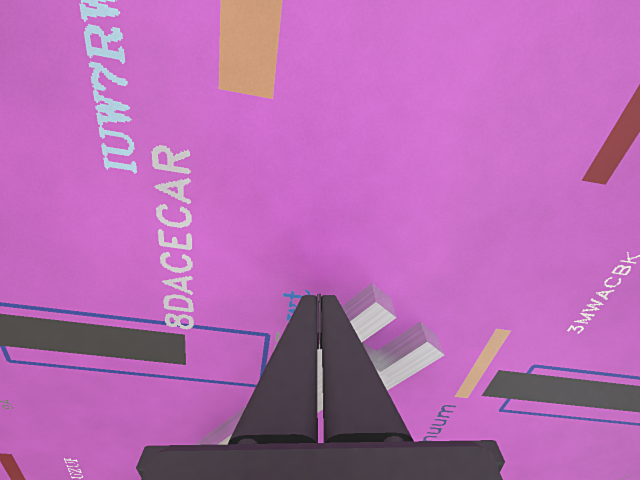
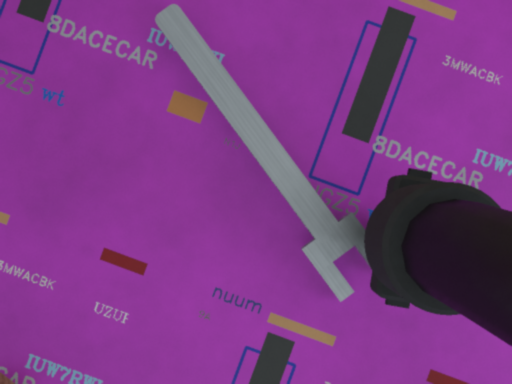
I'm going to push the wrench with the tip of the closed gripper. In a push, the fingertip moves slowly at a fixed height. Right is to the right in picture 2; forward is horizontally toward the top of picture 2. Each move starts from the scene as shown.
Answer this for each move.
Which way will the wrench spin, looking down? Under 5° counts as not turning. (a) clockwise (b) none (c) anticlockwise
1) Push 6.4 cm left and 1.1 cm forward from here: a
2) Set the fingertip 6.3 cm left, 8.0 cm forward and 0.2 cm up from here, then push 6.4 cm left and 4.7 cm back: c
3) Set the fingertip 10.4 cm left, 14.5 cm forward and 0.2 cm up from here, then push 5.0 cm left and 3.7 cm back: c
